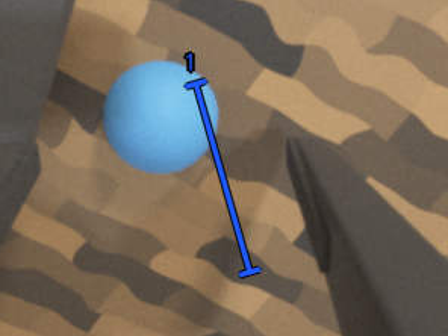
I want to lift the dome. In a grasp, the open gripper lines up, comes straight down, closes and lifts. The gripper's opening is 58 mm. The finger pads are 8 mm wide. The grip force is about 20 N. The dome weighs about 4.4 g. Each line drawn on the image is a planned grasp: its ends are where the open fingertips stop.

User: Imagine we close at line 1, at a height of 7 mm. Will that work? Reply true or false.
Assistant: false
